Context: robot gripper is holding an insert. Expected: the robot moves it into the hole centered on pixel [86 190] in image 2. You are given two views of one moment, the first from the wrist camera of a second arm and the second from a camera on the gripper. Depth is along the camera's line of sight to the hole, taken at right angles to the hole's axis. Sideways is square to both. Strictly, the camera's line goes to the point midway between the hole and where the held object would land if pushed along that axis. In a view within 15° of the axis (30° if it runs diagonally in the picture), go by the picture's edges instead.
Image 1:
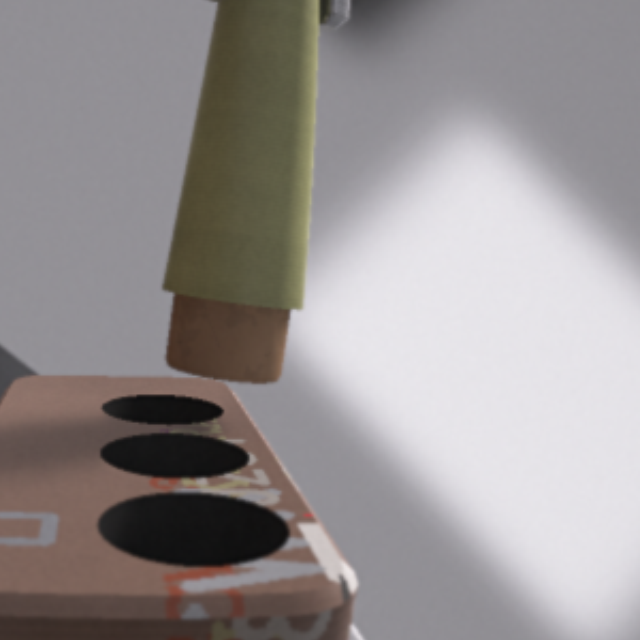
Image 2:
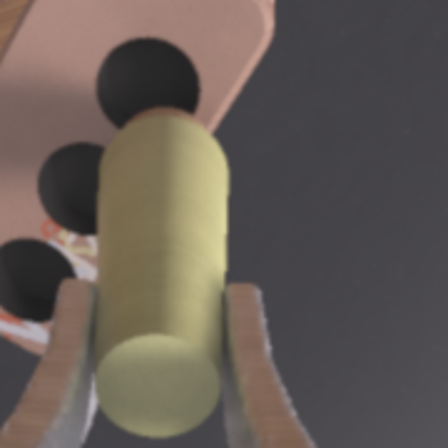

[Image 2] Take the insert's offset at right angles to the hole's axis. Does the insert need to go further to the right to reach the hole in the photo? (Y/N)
N
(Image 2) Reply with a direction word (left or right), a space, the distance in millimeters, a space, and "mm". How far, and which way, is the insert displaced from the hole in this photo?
right 10.7 mm
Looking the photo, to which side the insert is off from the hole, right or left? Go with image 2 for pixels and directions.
Right
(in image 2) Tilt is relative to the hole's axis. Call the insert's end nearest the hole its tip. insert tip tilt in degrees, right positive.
-6
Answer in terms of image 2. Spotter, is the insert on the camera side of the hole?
Yes
